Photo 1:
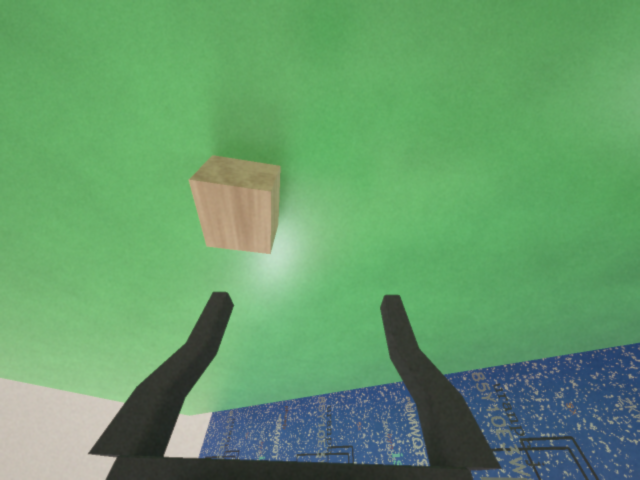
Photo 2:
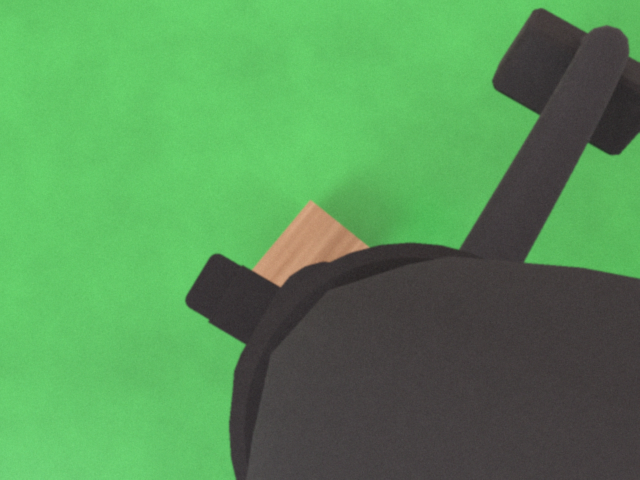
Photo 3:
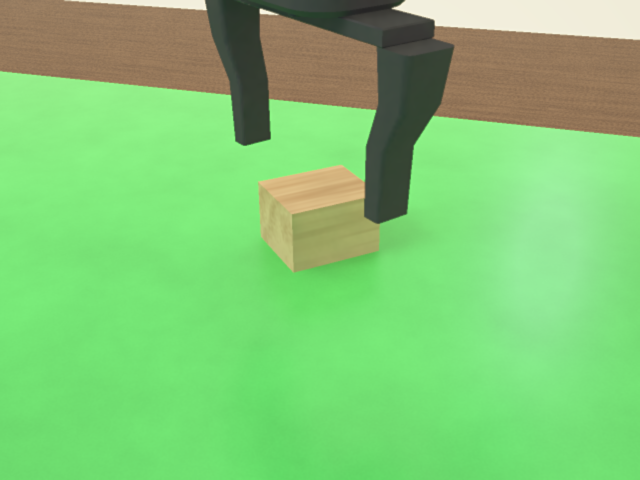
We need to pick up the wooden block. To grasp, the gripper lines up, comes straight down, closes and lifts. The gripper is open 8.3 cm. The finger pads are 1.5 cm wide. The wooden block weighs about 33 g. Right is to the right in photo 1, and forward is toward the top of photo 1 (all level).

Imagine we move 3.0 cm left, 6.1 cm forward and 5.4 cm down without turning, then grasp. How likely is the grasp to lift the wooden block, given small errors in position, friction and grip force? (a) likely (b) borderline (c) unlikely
c
